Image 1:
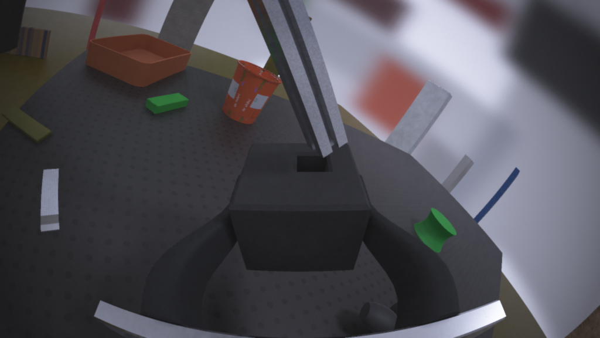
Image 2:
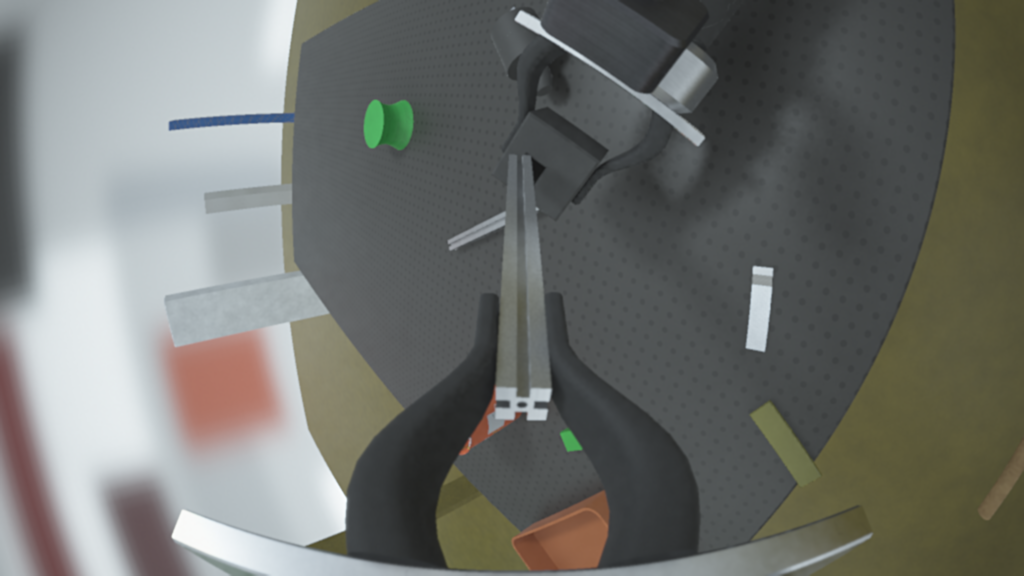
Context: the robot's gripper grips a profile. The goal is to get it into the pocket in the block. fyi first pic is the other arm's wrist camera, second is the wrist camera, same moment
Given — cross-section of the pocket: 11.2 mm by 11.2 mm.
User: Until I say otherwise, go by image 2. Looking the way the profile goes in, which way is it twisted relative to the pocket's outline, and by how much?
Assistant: Counterclockwise, 28°
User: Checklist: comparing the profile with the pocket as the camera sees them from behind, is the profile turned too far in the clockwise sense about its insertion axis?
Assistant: No
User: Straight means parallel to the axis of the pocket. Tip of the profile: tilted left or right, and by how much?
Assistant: Left by 19°
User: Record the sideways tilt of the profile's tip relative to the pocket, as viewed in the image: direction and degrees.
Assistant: Left, 19°
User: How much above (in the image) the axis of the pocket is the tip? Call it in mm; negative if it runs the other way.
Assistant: 4
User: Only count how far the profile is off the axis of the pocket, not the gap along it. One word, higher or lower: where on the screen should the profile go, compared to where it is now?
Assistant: lower
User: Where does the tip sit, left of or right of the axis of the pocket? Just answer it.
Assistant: Left
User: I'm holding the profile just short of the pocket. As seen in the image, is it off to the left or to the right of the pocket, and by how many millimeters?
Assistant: To the left, 3 mm
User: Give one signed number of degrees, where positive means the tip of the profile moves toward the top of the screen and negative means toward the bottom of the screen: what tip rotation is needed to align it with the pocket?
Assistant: -5
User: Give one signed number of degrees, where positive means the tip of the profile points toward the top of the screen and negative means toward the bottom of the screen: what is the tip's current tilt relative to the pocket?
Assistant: 5
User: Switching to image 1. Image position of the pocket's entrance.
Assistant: (312, 161)
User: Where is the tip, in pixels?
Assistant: (327, 144)
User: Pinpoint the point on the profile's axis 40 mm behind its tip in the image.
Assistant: (284, 26)
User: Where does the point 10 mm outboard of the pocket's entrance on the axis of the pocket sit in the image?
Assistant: (313, 136)
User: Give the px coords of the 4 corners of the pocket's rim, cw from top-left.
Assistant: (297, 153), (326, 153), (329, 170), (296, 170)
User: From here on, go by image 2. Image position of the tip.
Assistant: (519, 164)
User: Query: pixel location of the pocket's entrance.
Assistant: (530, 170)
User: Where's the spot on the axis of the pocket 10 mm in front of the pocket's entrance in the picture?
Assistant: (524, 175)
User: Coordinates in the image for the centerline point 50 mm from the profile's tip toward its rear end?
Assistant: (520, 209)
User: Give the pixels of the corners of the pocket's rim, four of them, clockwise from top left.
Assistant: (527, 154), (545, 168), (533, 185), (515, 172)
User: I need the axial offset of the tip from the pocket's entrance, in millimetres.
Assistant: 8 mm
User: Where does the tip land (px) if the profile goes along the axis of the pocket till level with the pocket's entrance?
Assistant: (524, 161)
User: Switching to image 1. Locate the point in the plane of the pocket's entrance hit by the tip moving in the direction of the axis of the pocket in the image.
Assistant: (326, 164)
